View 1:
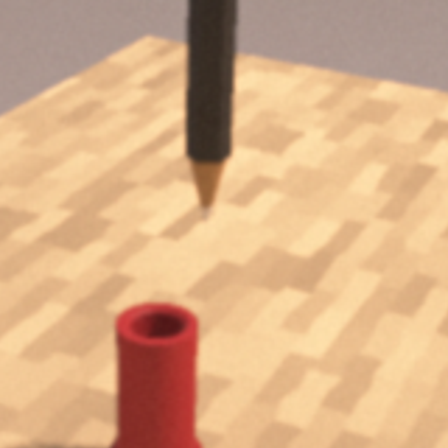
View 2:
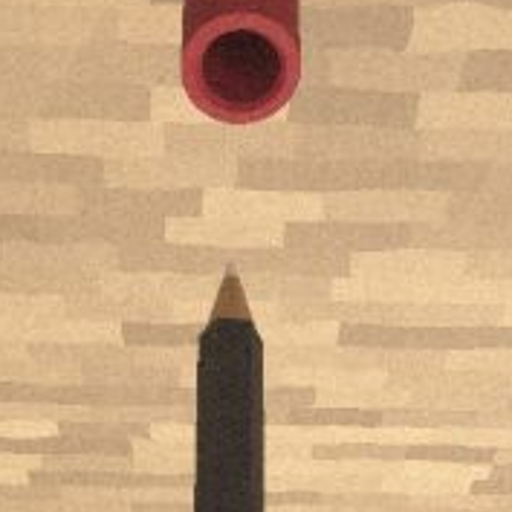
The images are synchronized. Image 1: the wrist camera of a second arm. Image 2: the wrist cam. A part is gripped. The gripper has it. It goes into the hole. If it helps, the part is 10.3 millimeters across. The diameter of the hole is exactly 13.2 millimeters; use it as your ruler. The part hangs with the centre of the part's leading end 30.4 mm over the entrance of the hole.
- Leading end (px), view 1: (206, 221)
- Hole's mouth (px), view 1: (157, 322)
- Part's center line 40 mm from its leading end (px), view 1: (211, 47)
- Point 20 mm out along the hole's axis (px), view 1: (157, 248)
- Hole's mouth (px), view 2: (240, 71)
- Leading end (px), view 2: (231, 264)
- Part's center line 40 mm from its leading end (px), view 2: (229, 465)
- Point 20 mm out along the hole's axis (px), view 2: (240, 155)
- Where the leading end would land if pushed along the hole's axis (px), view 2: (231, 137)
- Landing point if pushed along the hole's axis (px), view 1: (202, 337)

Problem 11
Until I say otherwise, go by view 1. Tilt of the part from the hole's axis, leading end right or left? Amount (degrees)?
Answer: 0°

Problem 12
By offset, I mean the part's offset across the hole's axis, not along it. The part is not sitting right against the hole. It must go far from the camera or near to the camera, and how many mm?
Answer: Far from the camera, by 6 mm.
